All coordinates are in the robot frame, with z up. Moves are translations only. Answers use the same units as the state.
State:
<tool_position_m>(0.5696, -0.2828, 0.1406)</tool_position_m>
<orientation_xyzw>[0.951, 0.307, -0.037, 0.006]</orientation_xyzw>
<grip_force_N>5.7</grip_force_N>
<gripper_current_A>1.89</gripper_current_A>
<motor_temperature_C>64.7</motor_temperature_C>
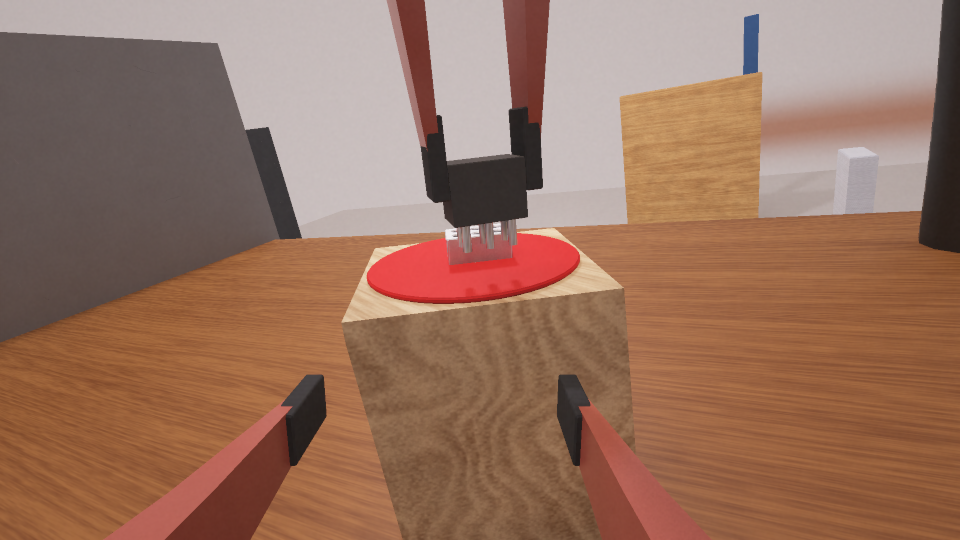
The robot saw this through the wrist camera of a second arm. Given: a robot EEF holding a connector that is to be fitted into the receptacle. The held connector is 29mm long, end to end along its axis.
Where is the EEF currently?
(0.5696, -0.2828, 0.1406)

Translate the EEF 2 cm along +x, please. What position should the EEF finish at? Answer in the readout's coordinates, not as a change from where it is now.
(0.5896, -0.2828, 0.1406)
